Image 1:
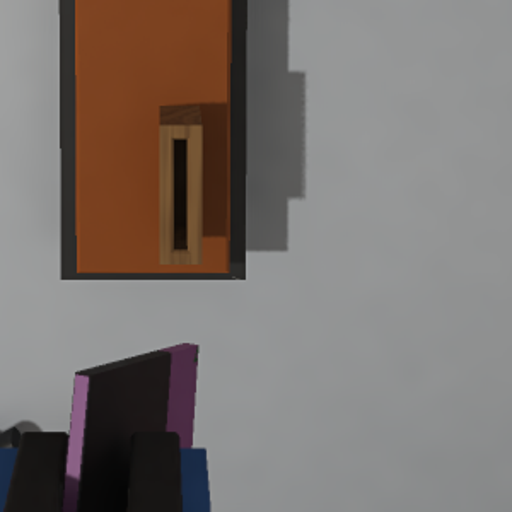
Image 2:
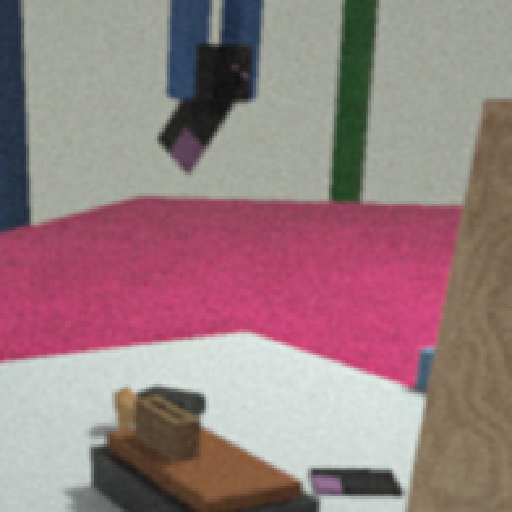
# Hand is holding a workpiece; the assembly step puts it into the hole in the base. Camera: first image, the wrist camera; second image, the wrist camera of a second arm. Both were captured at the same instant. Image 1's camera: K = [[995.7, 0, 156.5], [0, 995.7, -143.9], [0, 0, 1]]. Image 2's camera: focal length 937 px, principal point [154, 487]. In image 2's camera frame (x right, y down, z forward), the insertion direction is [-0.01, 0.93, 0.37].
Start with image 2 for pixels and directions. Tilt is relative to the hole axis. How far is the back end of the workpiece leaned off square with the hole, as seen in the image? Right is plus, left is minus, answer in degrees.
32.9°

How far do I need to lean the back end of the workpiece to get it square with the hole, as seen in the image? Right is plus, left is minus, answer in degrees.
-32.9°

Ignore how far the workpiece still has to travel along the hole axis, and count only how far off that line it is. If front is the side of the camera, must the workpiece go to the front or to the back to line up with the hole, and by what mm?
To the front, 1 mm.

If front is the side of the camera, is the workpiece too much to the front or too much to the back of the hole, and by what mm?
Too much to the back, 1 mm.

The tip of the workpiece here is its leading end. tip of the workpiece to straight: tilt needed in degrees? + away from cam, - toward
-8.2°
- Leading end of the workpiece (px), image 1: [186, 440]
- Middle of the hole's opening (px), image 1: [180, 195]
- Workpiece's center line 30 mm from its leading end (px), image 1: [79, 491]
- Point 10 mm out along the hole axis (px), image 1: [182, 214]
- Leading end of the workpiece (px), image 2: [172, 157]
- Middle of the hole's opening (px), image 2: [166, 409]
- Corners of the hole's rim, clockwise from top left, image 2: [146, 400], [153, 399], [188, 418], [180, 419]
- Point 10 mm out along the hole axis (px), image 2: [166, 381]
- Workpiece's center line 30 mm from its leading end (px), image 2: [227, 69]
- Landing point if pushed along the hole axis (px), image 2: [169, 408]
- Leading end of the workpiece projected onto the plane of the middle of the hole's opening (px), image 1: [175, 197]

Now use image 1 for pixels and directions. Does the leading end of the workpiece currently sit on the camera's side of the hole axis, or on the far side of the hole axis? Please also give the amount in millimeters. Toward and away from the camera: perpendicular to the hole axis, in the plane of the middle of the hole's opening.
0 mm
